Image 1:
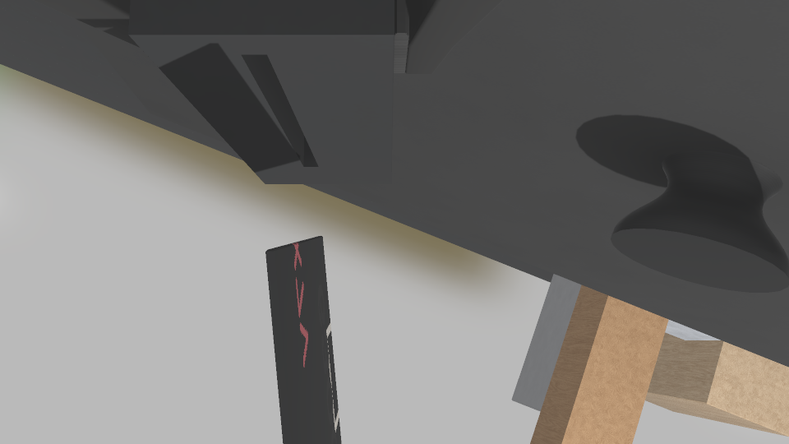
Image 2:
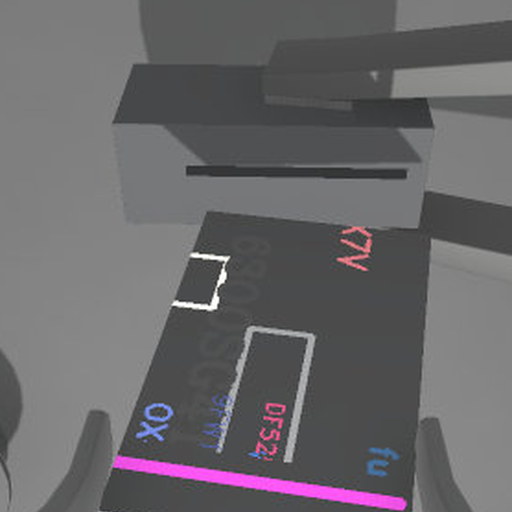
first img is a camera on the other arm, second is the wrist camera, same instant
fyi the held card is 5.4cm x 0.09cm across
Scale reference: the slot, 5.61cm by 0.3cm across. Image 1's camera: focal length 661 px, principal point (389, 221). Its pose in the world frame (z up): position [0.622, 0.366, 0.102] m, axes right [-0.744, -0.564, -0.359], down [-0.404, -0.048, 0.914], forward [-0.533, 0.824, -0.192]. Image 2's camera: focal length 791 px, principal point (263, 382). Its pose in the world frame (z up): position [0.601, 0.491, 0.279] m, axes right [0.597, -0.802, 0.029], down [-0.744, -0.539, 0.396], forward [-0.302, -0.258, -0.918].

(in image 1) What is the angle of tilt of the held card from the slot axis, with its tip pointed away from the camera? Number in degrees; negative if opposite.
-8
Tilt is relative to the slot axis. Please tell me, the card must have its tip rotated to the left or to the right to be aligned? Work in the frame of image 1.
To the right.
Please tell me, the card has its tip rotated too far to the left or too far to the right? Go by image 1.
Too far to the left.
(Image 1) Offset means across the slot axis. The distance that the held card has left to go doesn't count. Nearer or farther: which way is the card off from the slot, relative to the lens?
Nearer
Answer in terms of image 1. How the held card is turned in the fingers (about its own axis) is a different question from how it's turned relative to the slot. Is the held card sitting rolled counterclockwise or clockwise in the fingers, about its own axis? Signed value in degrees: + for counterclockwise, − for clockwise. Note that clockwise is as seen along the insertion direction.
0
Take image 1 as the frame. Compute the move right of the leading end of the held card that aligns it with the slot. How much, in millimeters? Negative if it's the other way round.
-2.1
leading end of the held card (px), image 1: (302, 240)
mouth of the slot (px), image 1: (290, 125)
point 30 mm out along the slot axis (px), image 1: (285, 319)
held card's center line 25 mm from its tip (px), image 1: (317, 412)
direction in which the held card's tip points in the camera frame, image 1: [-0.09, -1.00, 0.00]
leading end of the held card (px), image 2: (317, 223)
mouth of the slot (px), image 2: (296, 172)
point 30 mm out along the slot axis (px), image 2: (296, 239)
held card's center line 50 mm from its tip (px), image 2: (283, 379)
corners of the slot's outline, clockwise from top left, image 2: (185, 165), (407, 168), (406, 179), (186, 175)
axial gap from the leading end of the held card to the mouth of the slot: 18.7 mm
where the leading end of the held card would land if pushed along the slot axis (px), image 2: (316, 182)
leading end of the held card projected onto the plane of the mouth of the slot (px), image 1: (304, 115)
